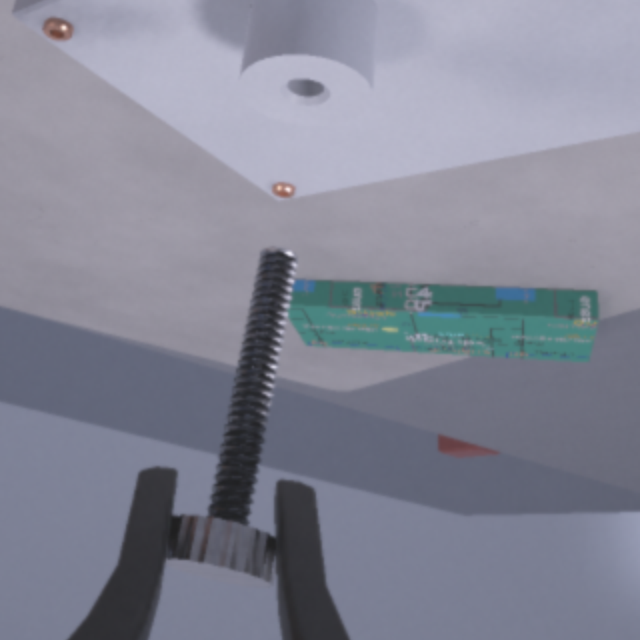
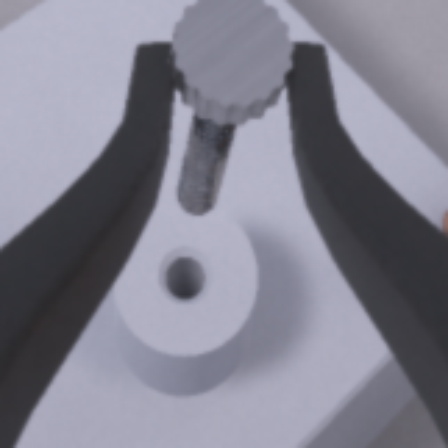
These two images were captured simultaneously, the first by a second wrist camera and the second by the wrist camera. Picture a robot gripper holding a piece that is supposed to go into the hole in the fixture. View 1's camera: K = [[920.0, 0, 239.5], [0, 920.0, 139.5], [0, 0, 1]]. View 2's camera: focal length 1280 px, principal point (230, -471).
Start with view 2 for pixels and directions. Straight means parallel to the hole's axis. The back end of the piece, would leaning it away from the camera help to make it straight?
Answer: Yes
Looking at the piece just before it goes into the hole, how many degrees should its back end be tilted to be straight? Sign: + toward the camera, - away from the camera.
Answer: -4.0°
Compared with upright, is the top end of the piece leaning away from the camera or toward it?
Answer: toward
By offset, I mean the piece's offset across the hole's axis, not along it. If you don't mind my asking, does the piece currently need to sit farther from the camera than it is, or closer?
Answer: farther
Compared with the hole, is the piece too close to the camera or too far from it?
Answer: Too close
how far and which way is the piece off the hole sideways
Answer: 0.9 mm right
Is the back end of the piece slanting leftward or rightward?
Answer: It slants rightward.
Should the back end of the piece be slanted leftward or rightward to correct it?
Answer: It should be slanted leftward.
